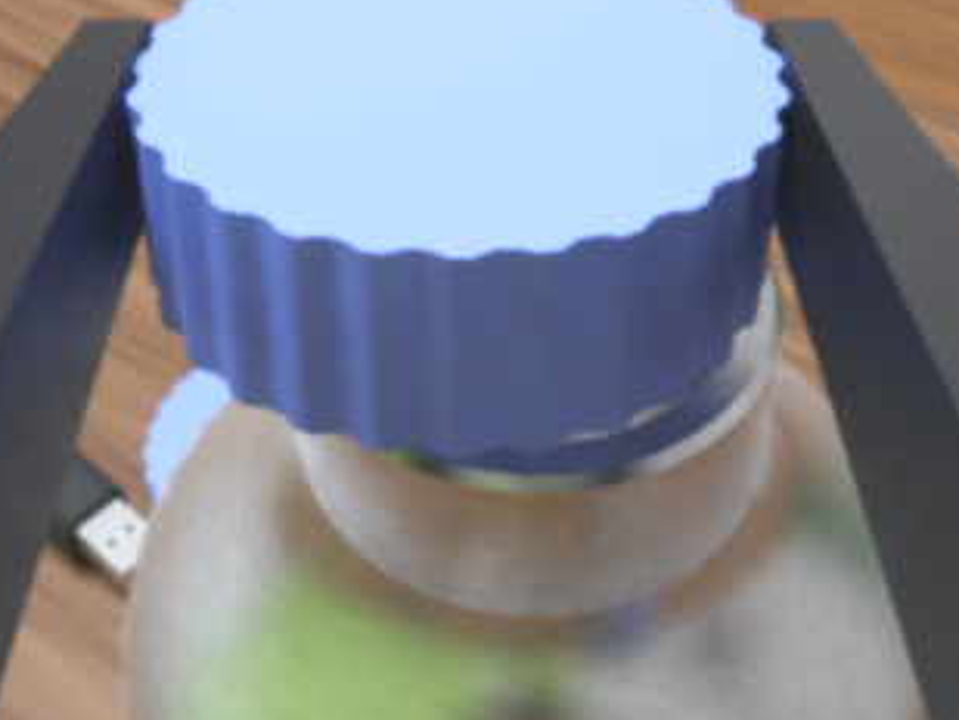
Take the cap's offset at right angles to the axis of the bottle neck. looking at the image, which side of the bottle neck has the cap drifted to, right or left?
left
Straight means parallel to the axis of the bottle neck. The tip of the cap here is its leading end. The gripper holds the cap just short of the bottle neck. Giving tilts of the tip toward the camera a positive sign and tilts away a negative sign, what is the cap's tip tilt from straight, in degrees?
+6°
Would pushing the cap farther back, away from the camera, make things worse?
No
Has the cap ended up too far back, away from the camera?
No
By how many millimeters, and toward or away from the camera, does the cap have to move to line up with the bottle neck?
5.6 mm away from the camera.
